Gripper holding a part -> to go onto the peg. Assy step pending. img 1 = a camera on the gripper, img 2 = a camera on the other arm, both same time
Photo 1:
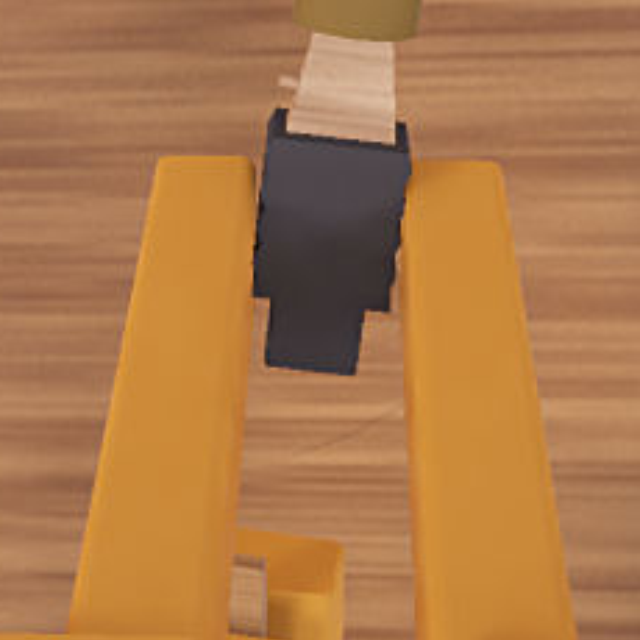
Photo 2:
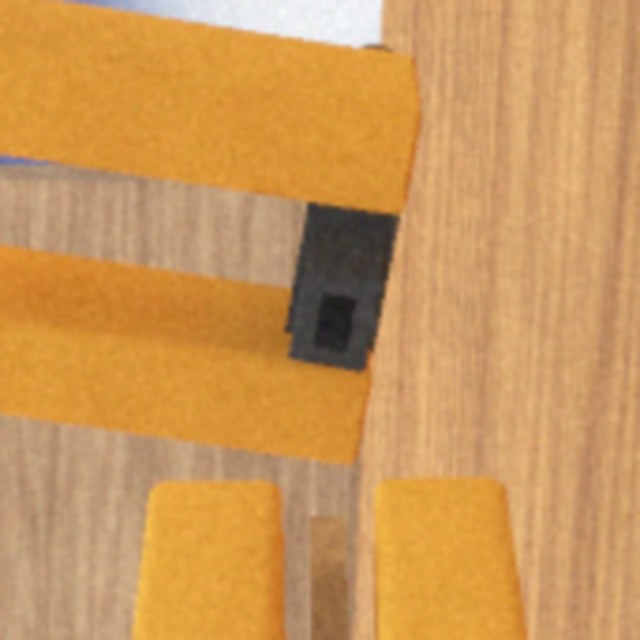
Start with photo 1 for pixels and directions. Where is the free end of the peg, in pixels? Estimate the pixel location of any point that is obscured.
[240, 560]
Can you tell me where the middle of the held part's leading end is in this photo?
[310, 355]
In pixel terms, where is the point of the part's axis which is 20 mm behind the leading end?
[333, 181]
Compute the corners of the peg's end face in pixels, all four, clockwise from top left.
[220, 548], [266, 555], [261, 572], [214, 565]
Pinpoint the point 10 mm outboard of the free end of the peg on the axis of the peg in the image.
[240, 483]
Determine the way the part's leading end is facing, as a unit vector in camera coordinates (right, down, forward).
[-0.12, 0.96, 0.26]
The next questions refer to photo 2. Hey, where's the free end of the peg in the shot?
[328, 542]
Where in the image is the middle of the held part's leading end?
[334, 322]
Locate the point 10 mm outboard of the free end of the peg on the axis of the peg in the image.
[327, 483]
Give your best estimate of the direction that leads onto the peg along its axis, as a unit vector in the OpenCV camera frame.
[0.00, 0.34, -0.94]
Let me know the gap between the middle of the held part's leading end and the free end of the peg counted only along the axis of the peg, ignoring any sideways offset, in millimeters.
26.6 mm
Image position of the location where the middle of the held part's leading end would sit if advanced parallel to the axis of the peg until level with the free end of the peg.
[337, 461]
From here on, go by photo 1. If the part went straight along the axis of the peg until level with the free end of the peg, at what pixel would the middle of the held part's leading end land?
[307, 564]
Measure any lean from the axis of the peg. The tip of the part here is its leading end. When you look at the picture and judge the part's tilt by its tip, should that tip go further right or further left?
The tip should go further right.
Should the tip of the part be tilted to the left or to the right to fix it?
The tip should be tilted to the right.
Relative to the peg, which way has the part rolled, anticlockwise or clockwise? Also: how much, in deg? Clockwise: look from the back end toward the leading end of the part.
anticlockwise, 10°
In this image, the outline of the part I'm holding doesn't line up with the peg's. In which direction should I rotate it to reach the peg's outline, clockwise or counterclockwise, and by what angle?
Clockwise, 10°.
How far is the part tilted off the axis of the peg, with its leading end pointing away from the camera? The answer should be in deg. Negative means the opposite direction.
-4
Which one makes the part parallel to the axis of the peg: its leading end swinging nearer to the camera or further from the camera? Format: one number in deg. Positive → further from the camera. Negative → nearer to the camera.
4
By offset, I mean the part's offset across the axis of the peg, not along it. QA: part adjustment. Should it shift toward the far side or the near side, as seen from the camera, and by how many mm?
Far side, 0.7 mm
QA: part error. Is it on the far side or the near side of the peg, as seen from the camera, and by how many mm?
Near side, 0.7 mm
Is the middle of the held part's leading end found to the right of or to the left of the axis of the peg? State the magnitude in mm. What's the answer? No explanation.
right, 7.3 mm
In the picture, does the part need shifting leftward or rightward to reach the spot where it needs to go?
It needs shifting leftward.
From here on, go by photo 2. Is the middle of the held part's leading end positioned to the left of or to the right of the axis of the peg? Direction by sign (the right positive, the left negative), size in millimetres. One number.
0.8
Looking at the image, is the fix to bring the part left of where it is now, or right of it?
The fix is to bring it left.
